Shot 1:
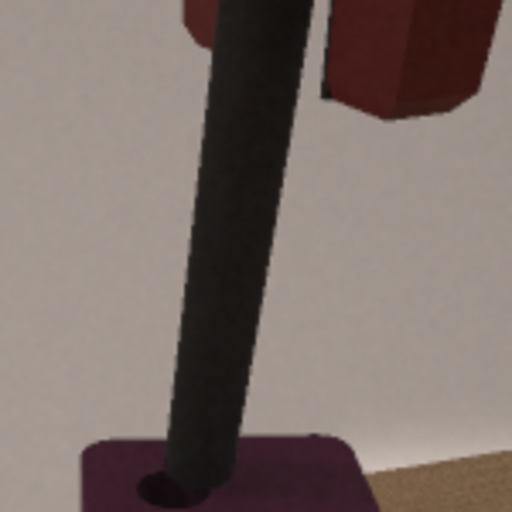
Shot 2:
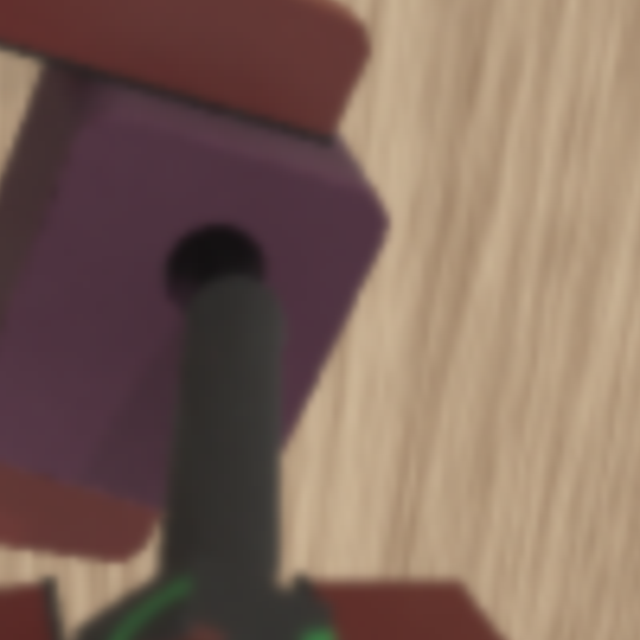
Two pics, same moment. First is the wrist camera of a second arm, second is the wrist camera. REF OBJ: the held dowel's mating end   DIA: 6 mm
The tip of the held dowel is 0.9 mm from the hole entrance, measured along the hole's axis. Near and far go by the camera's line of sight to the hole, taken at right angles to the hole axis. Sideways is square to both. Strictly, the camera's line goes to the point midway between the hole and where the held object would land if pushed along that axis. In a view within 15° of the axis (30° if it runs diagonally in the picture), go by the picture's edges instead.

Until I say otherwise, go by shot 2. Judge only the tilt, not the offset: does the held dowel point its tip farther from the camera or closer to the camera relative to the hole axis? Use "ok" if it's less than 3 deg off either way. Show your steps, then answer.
Tip at (234, 321)
30 mm back along its center line: (219, 533)
If it were straight, that would be at (322, 545)
The difference has a component of 42.6 px closer to the camera
At about 17.15 px/mm, that's 42.6 / 17.15 = 2.5 mm
Its tail end leans asin(2.5 / 30) = 5° that way, so its tip points farther from the camera
Final answer: Farther
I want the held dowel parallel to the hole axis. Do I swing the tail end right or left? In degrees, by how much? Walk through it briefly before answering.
Tip at (234, 321)
30 mm back along its center line: (219, 533)
If it were straight, that would be at (322, 545)
The difference has a component of 91.0 px left
At about 20.28 px/mm, that's 91.0 / 20.28 = 4.5 mm
Its tail end leans asin(4.5 / 30) = 9° that way, so its tip points right
Final answer: 9 deg right
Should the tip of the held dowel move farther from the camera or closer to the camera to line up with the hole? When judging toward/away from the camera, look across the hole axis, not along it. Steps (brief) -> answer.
Shot 2: tip at (234, 321), hole at (214, 272)
Shot 1: tip at (198, 466), hole at (173, 489)
Let g be the gap along the axis, d the offset away from shot 2's camera, and s the offset to the right in shot 2
s ≈ 0.1 mm
In shot 2 it looks 3.3 mm out along the axis: 0.39 g + 0.92 d = 3.3
In shot 1 it looks 2.0 mm out along the axis: 0.85 g + 0.4 d + 0.34 s = 2.0
Solving: g = 0.8 mm, d = 3.3 mm
Final answer: Closer
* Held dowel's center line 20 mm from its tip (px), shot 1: (228, 261)
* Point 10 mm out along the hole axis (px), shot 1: (178, 383)
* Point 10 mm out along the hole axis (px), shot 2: (238, 333)
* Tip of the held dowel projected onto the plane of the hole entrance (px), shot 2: (232, 316)
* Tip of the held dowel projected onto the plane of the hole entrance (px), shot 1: (198, 475)
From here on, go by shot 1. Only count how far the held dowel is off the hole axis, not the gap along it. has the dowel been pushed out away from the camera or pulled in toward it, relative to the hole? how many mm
pushed out away from the camera, 2.5 mm
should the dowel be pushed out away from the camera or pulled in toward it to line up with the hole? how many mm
pulled in toward the camera, 2.5 mm
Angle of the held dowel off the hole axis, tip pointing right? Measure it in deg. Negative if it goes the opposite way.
-4
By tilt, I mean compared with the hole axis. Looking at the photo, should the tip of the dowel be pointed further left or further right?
It should be pointed further right.
